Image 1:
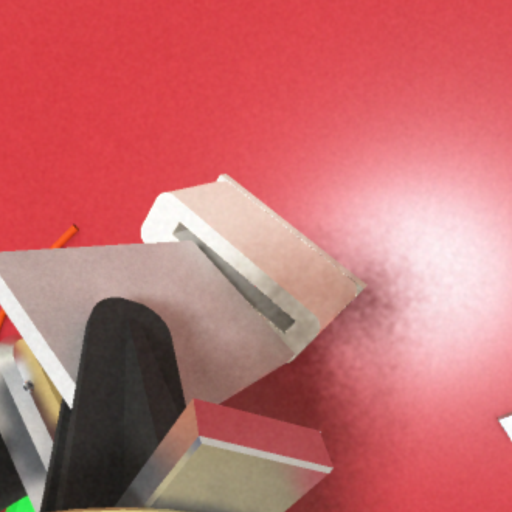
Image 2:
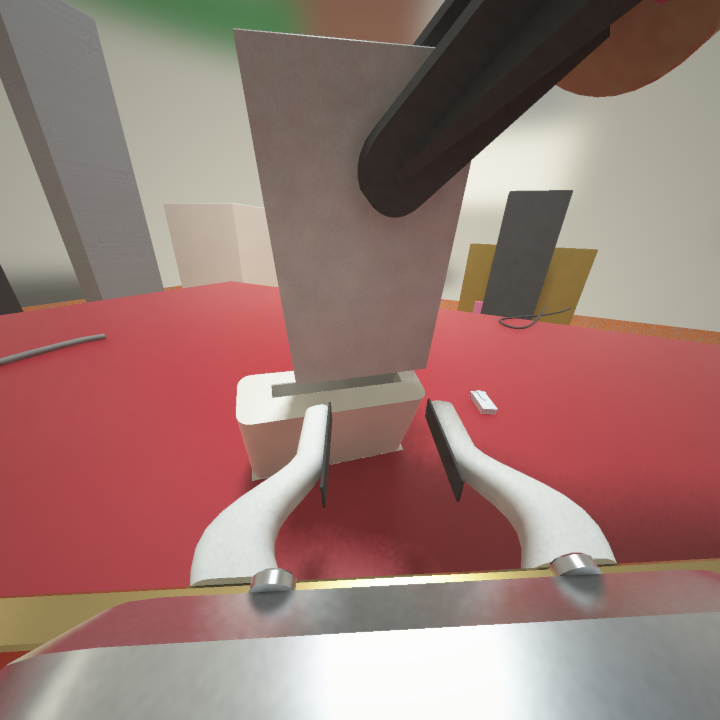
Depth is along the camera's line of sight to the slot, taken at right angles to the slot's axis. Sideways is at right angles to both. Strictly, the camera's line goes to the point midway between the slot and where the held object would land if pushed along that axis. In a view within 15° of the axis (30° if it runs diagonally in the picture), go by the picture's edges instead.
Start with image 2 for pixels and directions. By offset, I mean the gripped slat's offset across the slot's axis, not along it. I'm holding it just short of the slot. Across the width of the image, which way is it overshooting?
To the right.
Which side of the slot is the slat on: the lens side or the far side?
the far side
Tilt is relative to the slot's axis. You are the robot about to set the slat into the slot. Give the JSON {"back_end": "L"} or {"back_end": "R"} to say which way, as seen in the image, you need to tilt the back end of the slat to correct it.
{"back_end": "R"}
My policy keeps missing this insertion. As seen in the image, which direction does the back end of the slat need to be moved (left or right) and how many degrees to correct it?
Right, 7.8 degrees
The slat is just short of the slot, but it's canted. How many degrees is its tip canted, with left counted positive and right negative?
-7.8°
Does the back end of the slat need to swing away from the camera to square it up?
No
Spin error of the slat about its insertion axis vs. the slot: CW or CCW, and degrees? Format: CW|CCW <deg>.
CW 4.3
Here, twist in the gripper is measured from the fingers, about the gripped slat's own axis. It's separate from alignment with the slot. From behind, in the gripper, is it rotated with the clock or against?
with
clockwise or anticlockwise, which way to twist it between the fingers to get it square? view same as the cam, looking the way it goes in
anticlockwise
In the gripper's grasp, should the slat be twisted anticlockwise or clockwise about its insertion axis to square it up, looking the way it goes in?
Anticlockwise
